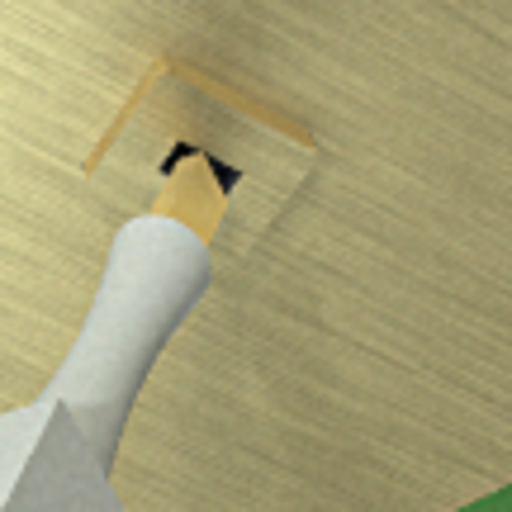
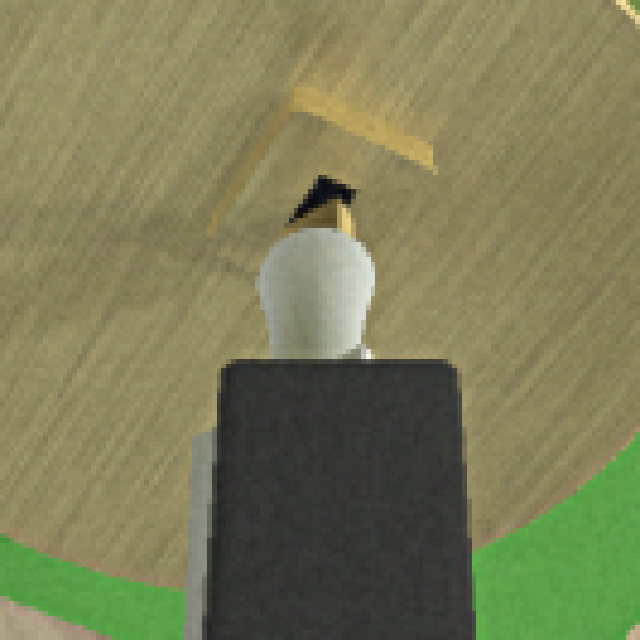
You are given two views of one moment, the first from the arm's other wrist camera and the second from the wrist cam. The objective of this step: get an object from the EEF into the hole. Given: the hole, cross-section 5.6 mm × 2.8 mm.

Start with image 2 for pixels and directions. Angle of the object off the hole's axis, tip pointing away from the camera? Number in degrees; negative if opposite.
19
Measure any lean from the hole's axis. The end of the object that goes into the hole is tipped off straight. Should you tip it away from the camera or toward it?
toward
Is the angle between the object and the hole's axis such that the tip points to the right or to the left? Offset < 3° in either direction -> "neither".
neither
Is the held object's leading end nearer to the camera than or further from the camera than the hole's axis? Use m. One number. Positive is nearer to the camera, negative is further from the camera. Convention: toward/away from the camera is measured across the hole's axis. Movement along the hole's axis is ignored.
-0.0002
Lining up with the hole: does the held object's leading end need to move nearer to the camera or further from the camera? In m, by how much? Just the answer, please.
nearer, 0.0002 m
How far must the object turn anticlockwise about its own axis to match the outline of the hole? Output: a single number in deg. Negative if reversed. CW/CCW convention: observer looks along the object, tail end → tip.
30
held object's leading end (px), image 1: [204, 181]
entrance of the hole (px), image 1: [200, 172]
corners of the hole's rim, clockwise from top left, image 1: [180, 143], [239, 174], [220, 200], [161, 169]
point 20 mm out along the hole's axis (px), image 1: [222, 310]
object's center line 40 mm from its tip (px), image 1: [54, 467]
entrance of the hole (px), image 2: [319, 212]
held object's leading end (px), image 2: [316, 223]
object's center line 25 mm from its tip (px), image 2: [315, 344]
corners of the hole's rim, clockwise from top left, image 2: [321, 177], [353, 192], [317, 245], [285, 231]
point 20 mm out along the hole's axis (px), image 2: [317, 388]
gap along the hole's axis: 0.0012 m
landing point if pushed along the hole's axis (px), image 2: [317, 214]
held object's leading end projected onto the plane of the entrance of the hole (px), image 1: [202, 173]
